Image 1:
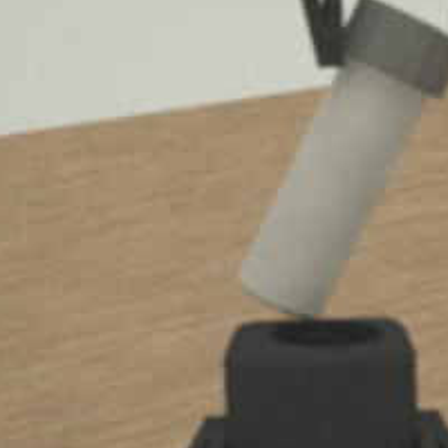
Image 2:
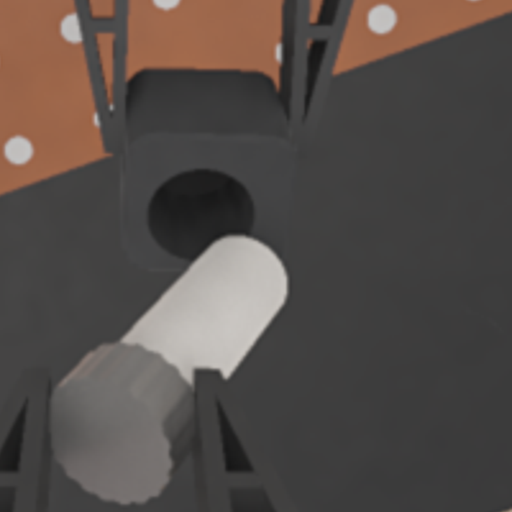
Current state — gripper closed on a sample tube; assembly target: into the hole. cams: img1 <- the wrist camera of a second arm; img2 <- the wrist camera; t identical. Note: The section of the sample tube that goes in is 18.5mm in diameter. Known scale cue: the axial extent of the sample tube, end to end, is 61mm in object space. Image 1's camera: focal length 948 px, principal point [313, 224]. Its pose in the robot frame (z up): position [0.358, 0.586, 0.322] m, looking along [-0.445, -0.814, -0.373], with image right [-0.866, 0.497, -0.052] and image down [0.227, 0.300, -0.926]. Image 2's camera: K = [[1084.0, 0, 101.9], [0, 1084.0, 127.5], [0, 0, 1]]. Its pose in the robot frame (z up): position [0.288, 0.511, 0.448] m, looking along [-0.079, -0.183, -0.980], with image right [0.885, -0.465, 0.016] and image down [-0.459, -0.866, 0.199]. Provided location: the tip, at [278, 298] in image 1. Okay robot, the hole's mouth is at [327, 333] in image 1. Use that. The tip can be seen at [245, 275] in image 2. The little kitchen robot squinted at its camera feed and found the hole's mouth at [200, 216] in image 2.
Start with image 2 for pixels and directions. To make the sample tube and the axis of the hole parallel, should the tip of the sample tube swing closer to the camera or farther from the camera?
Closer

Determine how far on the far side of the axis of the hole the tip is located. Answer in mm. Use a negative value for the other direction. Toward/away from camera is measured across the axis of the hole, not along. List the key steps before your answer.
Image 2: tip at [245, 275], hole at [200, 216]
Image 1: tip at [278, 298], hole at [327, 333]
Let g be the gap along the axis, d the offset away from image 2's camera, and s the offset to the right in image 2
s ≈ 7.1 mm
In image 2 it looks 13.2 mm out along the axis: 0.53 g + 0.85 d - 0.03 s = 13.2
In image 1 it looks 7.3 mm out along the axis: 0.97 g + 0.22 d - 0.05 s = 7.3
Solving: g = 5.0 mm, d = 12.6 mm
Answer: 12.6

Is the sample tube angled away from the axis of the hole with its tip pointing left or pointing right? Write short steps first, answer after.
Tip at [245, 275]
50 mm back along its center line: [136, 404]
If it were straight, that would be at [277, 451]
The difference has a component of 132.0 px left
At about 6.07 px/mm, that's 132.0 / 6.07 = 21.7 mm
Its back end leans asin(21.7 / 50) = 26° that way, so its tip points right
Answer: Right
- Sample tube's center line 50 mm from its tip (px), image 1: [388, 73]
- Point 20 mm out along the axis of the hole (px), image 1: [323, 229]
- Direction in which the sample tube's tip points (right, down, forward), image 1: [-0.43, 0.88, 0.18]
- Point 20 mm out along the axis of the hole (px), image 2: [207, 272]
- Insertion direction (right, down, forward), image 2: [0.01, -0.45, 0.89]
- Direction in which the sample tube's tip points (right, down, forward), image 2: [0.47, -0.32, 0.82]
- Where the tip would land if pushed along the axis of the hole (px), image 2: [243, 262]
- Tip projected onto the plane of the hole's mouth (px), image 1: [279, 322]

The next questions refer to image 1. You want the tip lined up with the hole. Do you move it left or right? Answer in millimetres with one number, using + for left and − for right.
-9.4
